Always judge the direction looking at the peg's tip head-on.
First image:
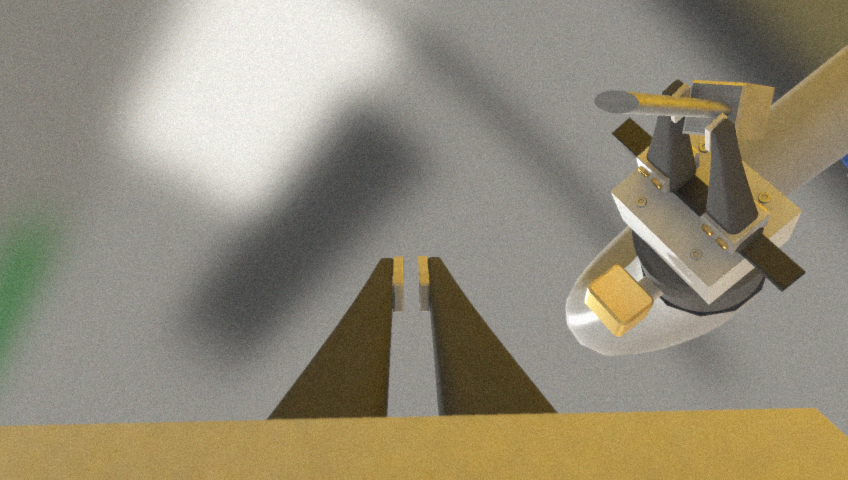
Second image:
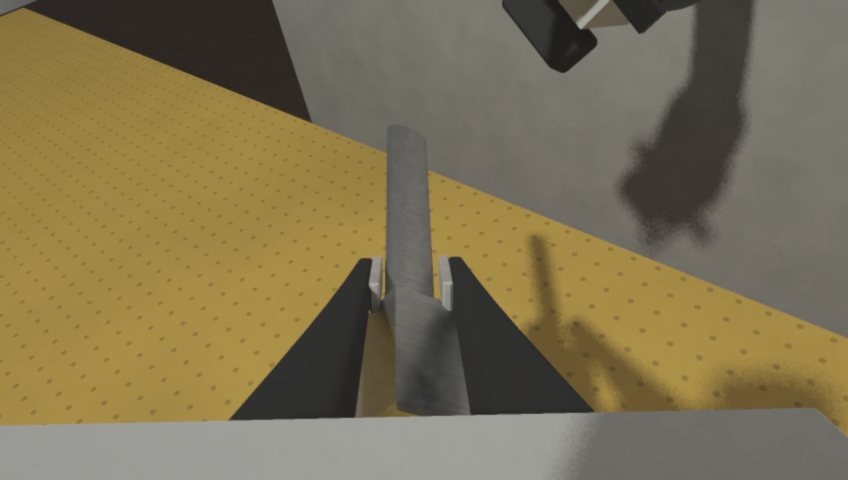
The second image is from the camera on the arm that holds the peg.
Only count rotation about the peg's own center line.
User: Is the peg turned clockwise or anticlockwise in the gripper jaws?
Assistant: anticlockwise
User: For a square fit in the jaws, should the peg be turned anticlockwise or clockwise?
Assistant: clockwise
